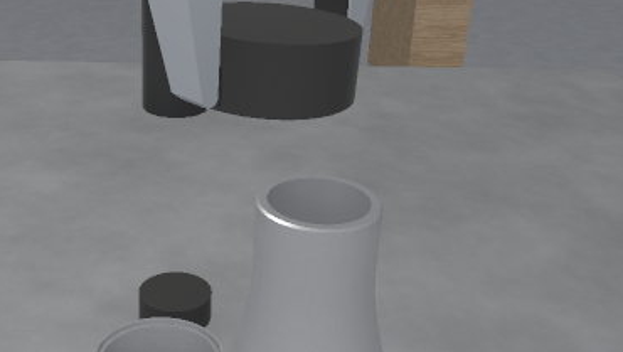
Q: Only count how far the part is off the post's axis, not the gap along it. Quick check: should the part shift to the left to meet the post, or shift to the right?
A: It should shift to the right.

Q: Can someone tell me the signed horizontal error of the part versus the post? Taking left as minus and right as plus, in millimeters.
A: -11.6 mm

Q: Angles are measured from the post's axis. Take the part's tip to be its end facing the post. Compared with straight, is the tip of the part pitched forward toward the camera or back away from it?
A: The tip is pitched forward toward the camera.

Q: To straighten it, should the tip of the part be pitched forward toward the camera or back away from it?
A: The tip should be pitched back away from the camera.

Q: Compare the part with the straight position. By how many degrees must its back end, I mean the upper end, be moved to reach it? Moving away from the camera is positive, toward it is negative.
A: -2°

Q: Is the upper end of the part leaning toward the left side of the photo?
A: No

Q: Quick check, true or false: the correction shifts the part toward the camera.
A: False
